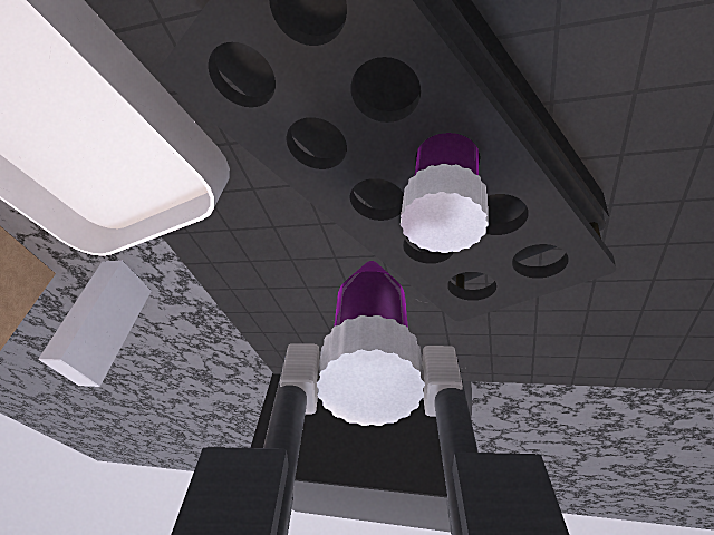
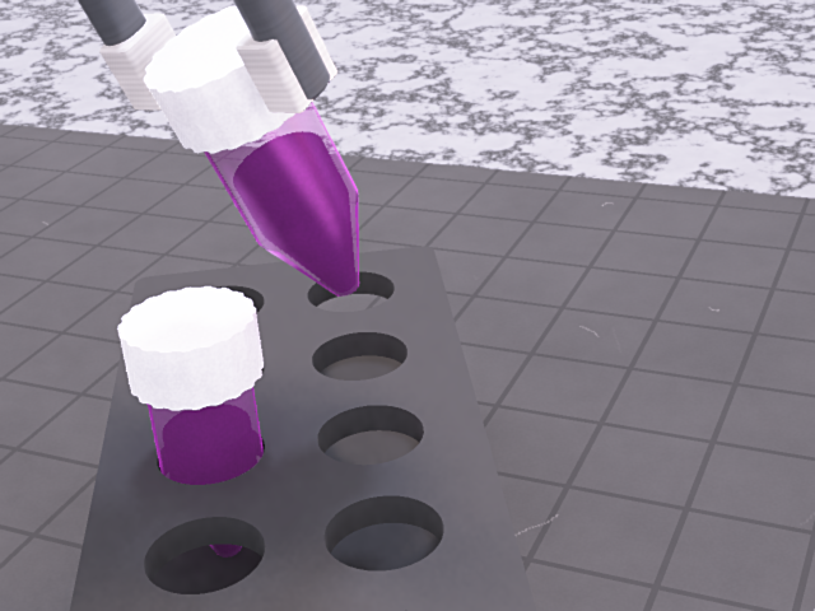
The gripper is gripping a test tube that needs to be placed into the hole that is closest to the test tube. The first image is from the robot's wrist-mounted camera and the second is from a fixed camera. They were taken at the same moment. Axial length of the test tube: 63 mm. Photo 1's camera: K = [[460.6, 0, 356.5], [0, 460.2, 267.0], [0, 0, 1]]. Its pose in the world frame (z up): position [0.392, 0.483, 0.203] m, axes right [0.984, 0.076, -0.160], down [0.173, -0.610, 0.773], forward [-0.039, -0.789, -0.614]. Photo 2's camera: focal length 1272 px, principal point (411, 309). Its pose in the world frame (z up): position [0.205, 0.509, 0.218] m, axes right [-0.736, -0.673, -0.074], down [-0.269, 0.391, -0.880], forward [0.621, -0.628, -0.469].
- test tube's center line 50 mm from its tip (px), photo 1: (370, 356)
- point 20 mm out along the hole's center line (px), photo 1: (371, 233)
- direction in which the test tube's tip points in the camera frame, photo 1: [0.03, -0.53, 0.85]
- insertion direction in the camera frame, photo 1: [0.16, -0.77, 0.61]
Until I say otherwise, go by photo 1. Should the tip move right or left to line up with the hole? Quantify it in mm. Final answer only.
left, 3 mm
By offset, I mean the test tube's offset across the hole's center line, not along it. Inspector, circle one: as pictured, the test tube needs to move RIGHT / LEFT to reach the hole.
Left
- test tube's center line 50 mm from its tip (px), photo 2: (245, 102)
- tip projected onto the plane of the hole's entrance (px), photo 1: (383, 201)
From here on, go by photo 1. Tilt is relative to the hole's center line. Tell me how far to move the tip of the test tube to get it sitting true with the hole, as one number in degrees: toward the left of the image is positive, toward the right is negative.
-5°
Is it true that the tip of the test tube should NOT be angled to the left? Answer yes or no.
yes
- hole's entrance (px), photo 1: (377, 200)
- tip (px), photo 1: (371, 267)
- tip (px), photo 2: (346, 287)
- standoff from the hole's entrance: 37 mm
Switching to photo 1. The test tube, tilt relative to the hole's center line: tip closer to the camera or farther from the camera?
farther
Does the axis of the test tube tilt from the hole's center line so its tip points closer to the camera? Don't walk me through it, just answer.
no
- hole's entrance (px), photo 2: (370, 433)
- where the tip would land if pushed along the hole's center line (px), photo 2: (362, 430)
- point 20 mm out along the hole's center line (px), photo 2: (362, 359)
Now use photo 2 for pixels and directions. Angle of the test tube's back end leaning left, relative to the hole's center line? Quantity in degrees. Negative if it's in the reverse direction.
18
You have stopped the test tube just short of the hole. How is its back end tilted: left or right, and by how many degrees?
Left, 18°
